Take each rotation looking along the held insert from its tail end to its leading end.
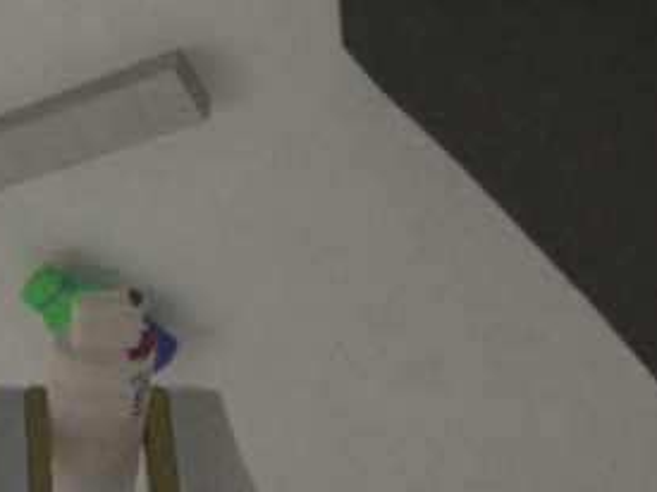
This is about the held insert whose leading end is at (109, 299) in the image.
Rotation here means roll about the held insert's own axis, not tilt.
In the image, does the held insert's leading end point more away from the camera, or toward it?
toward

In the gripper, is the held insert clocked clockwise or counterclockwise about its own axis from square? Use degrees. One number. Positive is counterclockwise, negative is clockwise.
-4
